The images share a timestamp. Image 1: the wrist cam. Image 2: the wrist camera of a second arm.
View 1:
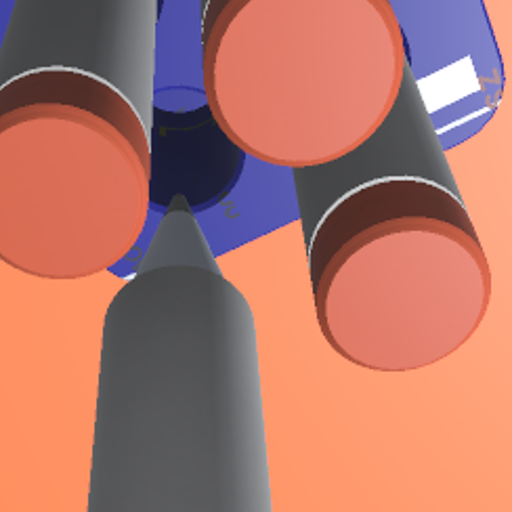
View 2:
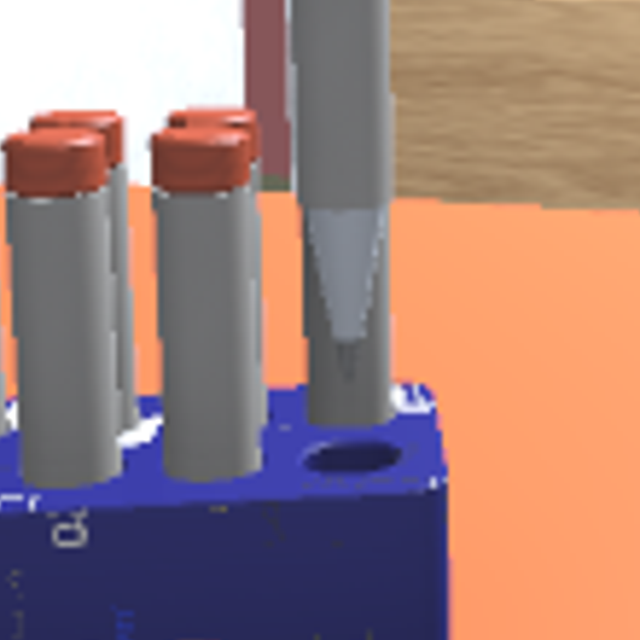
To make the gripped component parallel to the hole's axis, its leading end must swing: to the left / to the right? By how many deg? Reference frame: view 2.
0 deg
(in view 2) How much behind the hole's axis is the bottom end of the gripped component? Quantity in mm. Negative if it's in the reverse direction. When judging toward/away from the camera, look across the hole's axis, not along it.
-0.1
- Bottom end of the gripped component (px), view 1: (178, 200)
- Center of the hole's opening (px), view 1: (178, 152)
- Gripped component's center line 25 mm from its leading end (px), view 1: (179, 289)
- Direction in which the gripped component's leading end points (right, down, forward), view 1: [0.00, -0.68, 0.74]
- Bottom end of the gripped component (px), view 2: (349, 380)
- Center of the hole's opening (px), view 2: (350, 456)
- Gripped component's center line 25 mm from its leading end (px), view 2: (346, 254)
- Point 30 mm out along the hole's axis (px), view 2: (346, 307)
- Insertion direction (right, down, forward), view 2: [0.00, 0.98, 0.18]
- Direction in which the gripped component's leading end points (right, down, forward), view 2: [0.00, 0.98, 0.18]
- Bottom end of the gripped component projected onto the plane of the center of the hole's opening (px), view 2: (351, 456)
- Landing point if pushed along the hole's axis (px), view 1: (178, 154)
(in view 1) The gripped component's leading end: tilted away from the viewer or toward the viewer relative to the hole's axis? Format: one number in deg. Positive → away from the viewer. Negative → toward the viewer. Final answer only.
0
